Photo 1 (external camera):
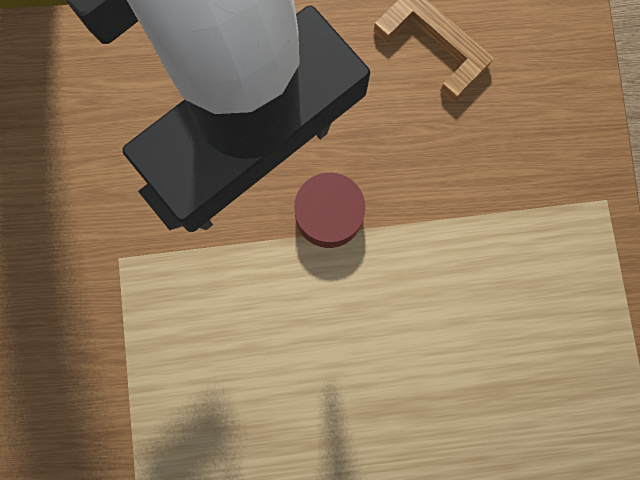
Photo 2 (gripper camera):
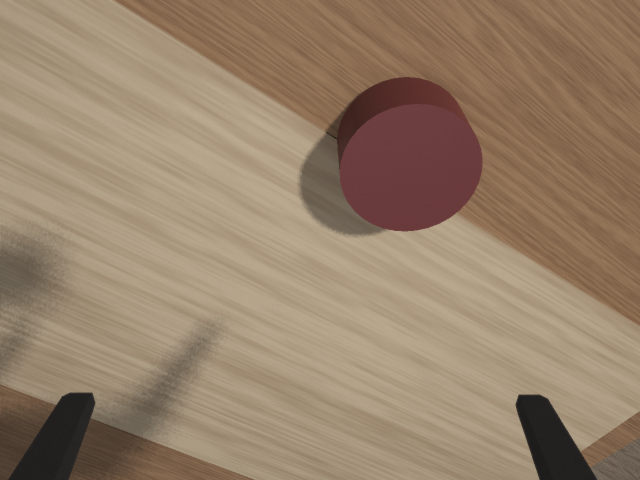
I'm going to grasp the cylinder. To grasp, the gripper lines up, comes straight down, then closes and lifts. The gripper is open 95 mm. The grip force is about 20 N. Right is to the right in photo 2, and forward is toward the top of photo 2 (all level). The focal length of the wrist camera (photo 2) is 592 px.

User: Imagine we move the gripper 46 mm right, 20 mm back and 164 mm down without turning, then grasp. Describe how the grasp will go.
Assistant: It's held firmly, and lifts cleanly.
